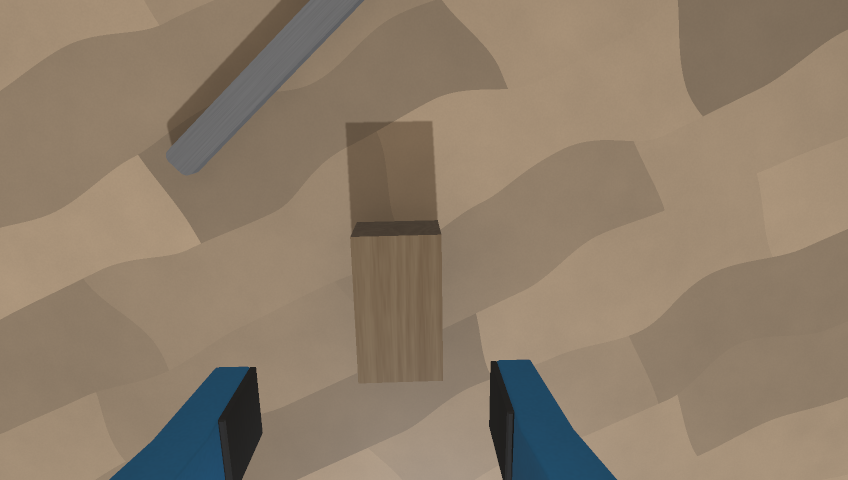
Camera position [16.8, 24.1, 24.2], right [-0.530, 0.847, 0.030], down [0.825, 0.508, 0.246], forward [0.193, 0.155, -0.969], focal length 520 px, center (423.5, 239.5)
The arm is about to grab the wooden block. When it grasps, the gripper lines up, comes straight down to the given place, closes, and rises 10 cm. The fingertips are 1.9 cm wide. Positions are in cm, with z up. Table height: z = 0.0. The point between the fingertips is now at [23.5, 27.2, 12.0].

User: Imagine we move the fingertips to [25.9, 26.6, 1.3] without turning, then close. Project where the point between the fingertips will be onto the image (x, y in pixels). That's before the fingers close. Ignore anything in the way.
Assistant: [350, 306]

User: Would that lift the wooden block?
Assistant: No

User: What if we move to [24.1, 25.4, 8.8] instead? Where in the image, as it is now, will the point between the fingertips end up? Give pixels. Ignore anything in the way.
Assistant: [323, 329]

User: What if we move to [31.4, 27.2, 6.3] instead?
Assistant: [282, 471]

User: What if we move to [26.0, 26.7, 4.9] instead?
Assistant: [341, 343]

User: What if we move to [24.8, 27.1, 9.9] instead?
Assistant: [354, 392]

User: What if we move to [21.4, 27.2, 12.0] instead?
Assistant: [418, 332]

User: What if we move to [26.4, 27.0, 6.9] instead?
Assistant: [338, 378]

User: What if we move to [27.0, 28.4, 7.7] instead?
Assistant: [361, 422]

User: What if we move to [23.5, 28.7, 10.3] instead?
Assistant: [421, 389]
